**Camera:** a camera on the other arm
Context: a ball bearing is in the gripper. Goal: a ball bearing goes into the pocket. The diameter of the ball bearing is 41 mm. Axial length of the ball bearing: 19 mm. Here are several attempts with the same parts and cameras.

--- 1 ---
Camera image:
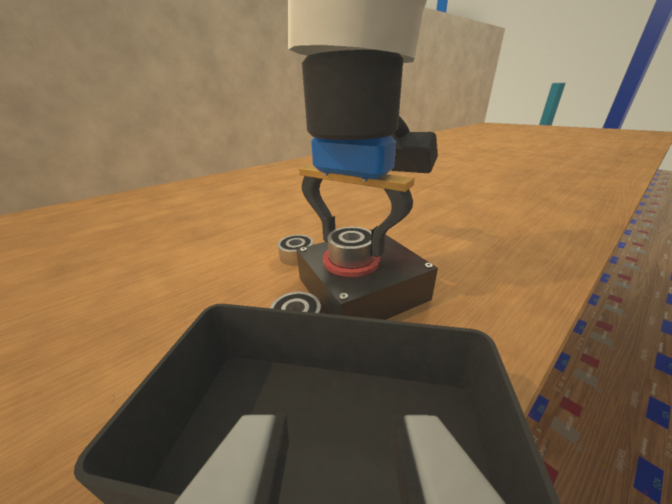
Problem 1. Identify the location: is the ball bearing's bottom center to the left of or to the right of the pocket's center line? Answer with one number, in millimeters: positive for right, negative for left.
0
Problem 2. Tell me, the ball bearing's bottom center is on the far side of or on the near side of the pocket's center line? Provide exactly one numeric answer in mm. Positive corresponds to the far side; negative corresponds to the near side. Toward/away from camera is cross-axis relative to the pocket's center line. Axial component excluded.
0
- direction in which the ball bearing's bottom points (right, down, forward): [0.03, 0.86, 0.50]

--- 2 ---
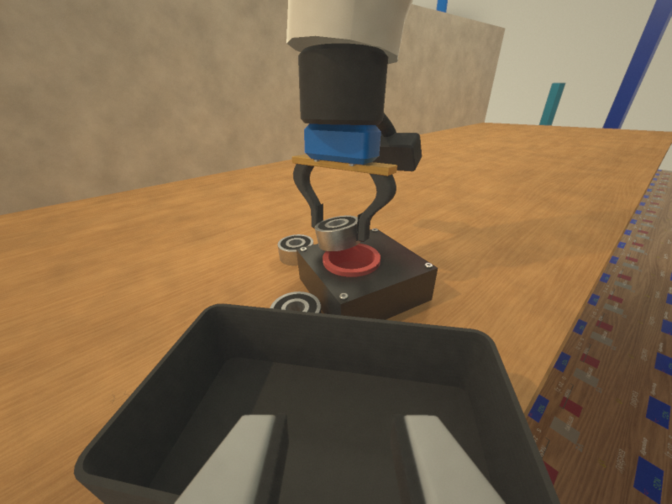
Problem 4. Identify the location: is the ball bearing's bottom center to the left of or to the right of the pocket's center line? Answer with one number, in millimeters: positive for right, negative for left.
-10
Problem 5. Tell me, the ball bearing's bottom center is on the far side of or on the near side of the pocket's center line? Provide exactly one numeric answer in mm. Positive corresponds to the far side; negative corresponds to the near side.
+16
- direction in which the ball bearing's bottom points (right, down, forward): [0.18, 0.90, 0.40]

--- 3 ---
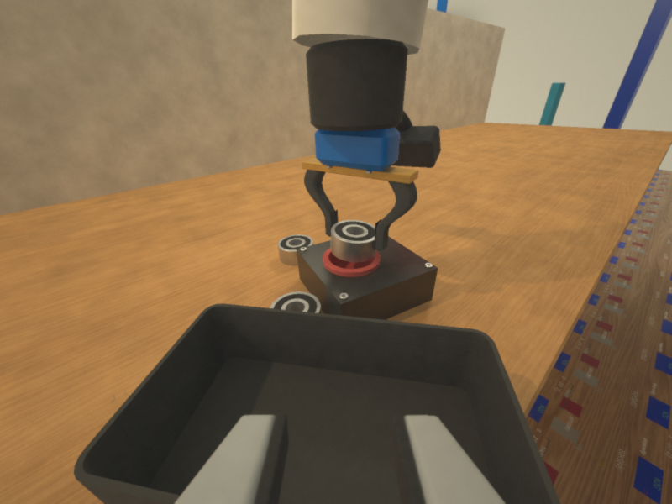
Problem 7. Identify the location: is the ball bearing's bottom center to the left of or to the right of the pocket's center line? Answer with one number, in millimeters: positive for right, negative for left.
+2
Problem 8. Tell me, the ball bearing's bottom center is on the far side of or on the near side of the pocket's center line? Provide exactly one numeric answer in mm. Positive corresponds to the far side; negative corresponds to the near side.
+3
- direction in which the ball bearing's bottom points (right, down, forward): [-0.05, 0.84, 0.55]

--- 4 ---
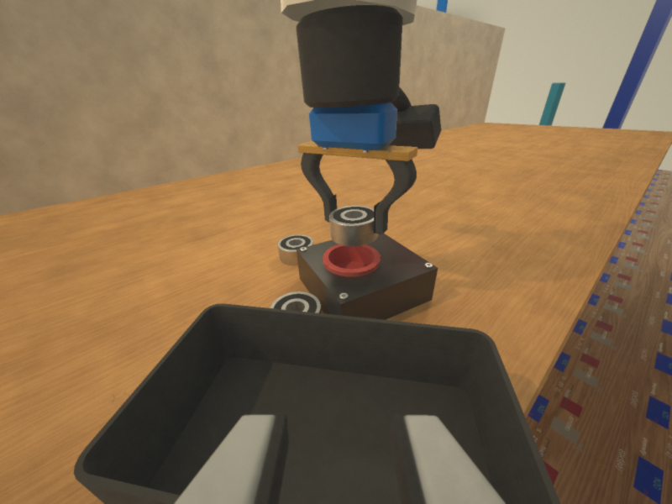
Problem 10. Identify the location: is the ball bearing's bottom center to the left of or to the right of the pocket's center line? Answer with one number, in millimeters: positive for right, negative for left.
+2
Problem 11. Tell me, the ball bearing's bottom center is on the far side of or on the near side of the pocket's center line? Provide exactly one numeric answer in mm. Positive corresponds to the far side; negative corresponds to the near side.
+4
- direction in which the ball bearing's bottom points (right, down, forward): [0.06, 0.85, 0.52]

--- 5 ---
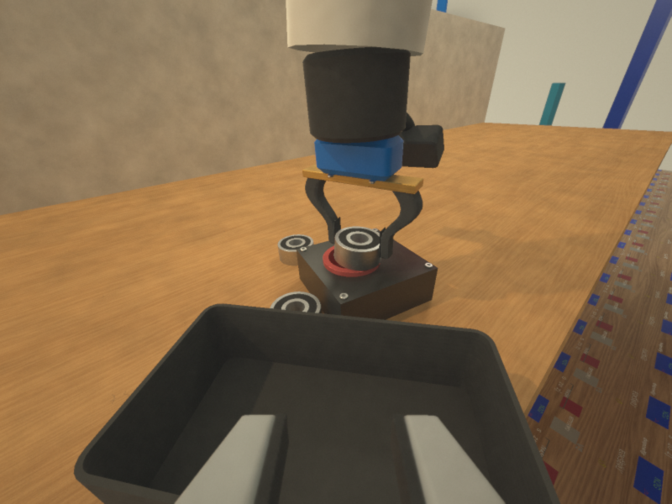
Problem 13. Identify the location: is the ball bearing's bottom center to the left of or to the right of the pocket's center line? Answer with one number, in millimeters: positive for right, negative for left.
+5
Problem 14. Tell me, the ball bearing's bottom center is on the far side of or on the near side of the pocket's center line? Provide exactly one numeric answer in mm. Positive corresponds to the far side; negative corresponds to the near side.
-4
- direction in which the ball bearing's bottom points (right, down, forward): [-0.04, 0.83, 0.56]

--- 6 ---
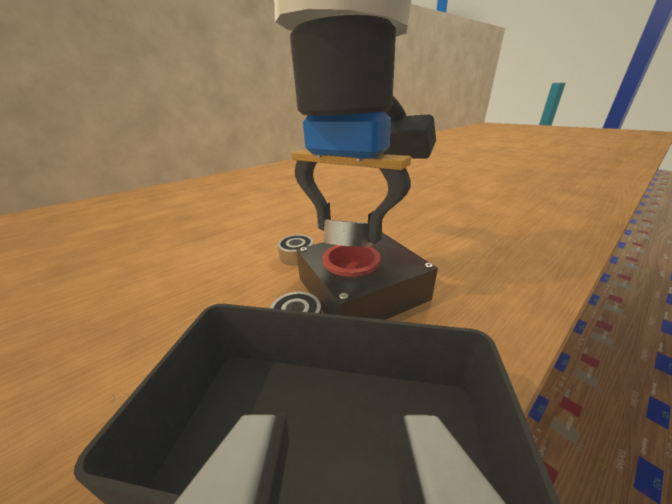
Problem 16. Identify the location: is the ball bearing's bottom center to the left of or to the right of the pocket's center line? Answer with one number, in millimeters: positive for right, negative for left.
-3
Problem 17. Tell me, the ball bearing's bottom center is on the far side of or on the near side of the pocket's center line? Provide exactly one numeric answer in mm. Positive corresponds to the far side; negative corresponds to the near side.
-6
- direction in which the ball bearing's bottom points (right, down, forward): [-0.08, 0.99, 0.12]

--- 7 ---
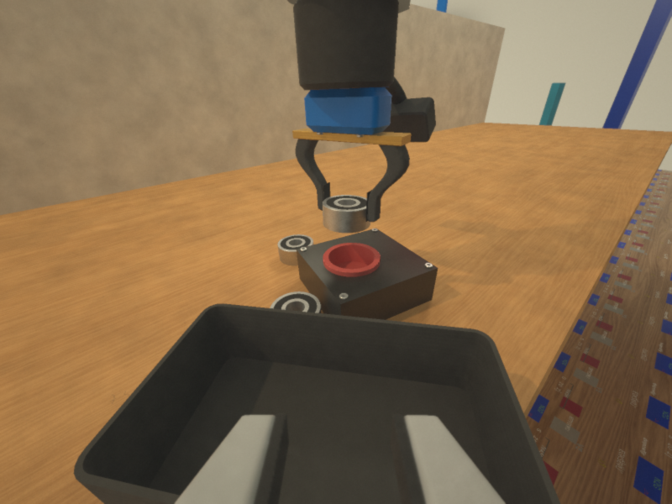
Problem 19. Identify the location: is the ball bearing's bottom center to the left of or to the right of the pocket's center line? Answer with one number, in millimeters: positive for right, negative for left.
-4
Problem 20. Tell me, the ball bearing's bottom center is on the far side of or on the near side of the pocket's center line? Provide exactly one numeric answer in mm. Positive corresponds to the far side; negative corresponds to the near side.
+8
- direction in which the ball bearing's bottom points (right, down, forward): [0.00, 0.87, 0.49]

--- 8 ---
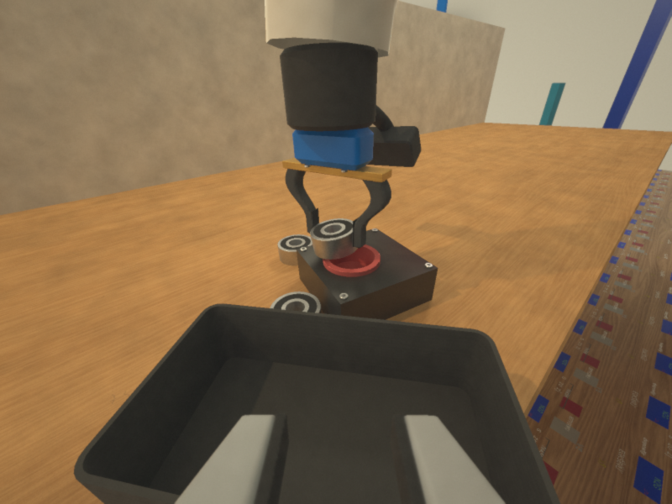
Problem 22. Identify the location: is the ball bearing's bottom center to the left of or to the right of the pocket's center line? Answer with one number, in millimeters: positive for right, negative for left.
-13
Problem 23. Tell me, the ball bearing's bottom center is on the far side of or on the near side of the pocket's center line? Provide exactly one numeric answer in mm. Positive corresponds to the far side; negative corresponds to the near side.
+8
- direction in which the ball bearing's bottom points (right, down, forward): [0.17, 0.84, 0.51]
